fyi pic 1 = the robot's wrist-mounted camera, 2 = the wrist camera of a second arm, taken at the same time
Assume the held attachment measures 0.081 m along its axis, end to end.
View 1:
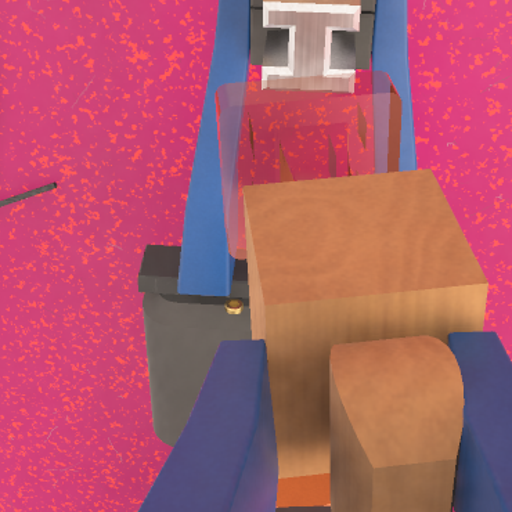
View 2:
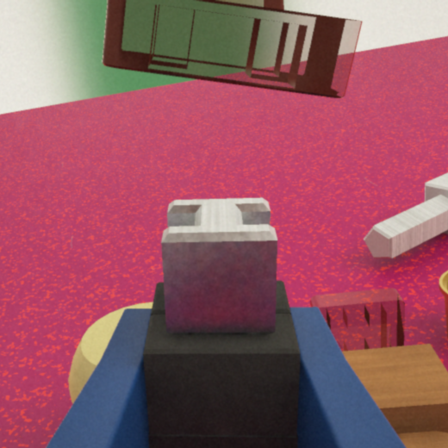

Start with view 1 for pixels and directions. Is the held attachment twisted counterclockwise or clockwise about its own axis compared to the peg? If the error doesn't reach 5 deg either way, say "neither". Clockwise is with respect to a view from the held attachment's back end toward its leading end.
neither
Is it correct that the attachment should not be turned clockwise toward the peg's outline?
No
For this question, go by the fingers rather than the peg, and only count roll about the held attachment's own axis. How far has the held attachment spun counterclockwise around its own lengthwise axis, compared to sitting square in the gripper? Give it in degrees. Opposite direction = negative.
-3
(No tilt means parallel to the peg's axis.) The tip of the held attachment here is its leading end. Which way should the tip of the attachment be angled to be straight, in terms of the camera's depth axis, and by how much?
Toward the camera, 3°
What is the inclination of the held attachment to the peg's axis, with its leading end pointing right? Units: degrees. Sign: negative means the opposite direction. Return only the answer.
-10
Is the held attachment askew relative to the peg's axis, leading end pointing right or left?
Left
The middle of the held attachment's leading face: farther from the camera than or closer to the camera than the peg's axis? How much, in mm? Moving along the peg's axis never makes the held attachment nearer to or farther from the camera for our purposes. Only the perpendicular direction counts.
Farther, 8.0 mm
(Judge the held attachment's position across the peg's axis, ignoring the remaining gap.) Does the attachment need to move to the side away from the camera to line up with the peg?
No
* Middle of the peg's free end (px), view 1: (309, 51)
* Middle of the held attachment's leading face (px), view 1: (304, 154)
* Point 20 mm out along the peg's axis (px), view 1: (305, 101)
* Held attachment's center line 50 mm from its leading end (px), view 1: (358, 334)
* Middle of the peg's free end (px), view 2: (218, 214)
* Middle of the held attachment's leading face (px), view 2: (217, 70)
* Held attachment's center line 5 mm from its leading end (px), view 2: (223, 33)
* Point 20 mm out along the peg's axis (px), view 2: (216, 94)
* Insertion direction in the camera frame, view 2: [0.05, 0.91, 0.41]
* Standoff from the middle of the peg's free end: 24.6 mm
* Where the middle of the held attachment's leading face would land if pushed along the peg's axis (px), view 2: (219, 232)
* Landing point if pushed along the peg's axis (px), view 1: (308, 89)
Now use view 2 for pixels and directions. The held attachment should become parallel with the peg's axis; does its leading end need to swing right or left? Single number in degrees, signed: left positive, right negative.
-10
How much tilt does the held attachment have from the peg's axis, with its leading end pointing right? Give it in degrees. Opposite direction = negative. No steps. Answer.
-10
